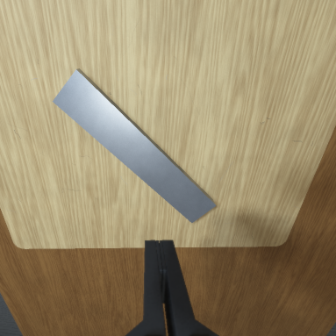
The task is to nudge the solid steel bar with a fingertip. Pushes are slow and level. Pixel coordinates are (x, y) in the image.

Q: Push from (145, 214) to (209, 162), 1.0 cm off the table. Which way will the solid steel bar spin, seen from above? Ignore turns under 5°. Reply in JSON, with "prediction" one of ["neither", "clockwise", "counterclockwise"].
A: {"prediction": "counterclockwise"}
